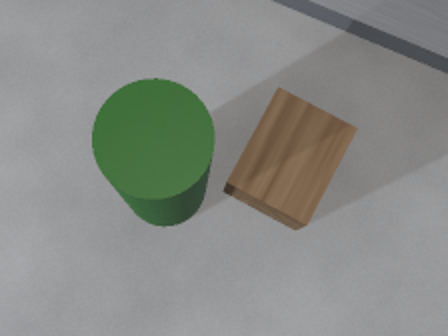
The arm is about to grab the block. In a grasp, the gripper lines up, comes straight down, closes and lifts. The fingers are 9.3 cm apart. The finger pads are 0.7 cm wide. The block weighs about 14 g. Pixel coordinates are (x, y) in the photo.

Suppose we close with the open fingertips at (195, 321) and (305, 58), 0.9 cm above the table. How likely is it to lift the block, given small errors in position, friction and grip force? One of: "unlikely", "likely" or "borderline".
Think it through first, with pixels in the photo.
Way in: clear.
The fingers overlap it by 1.5 cm from their tips.
Width at the pads: 3.3 cm
Once gripped, the pads press on it head-on.
Weight: about 14 g
Center of mass: (287, 161), 0.7 cm horizontally from the middle of where it's gripped
The pads can hold that.
Answer: likely
